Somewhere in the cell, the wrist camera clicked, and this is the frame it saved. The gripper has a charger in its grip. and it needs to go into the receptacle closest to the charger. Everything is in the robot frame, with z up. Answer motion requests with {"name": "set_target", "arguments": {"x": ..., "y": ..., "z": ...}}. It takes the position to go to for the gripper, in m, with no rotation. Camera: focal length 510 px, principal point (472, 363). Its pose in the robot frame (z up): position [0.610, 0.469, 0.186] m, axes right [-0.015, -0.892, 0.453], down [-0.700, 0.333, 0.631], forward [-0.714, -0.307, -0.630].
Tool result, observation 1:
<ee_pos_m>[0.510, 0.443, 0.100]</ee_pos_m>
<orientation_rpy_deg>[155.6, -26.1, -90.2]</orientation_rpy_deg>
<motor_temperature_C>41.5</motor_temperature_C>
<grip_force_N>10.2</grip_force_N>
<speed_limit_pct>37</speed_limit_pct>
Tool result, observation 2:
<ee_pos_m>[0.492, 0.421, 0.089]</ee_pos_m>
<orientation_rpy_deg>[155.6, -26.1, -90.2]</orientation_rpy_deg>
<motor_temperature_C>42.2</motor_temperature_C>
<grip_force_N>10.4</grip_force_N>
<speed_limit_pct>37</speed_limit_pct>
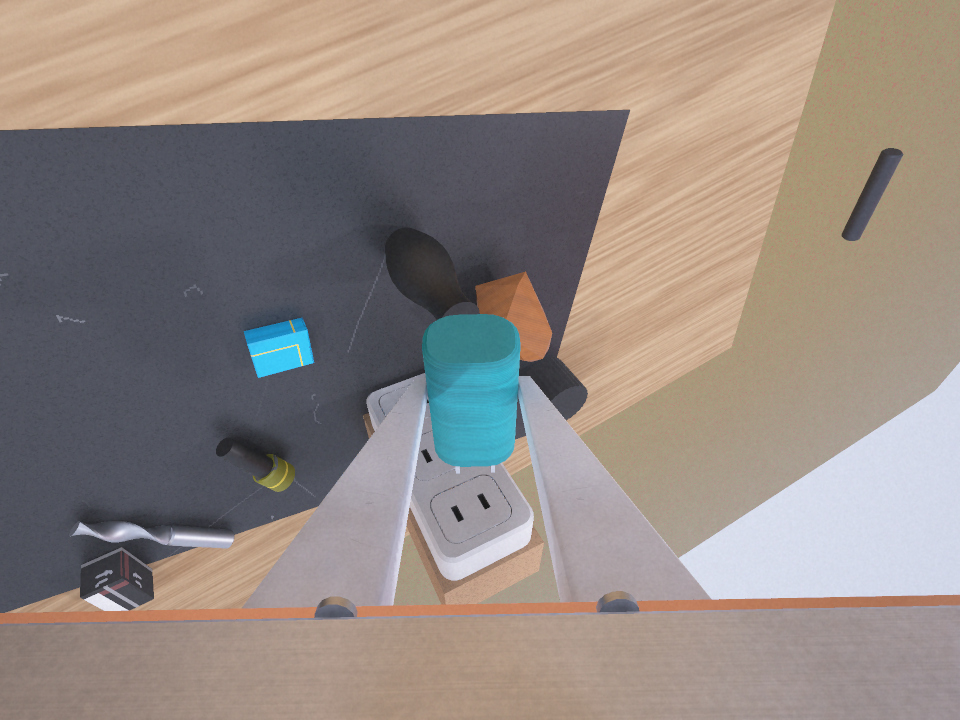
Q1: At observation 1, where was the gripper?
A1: [0.510, 0.443, 0.100]
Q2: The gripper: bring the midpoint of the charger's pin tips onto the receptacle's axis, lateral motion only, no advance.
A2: {"name": "set_target", "arguments": {"x": 0.492, "y": 0.421, "z": 0.083}}
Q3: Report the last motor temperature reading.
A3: 42.2 C
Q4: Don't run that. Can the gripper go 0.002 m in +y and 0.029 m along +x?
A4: {"name": "set_target", "arguments": {"x": 0.521, "y": 0.423, "z": 0.089}}
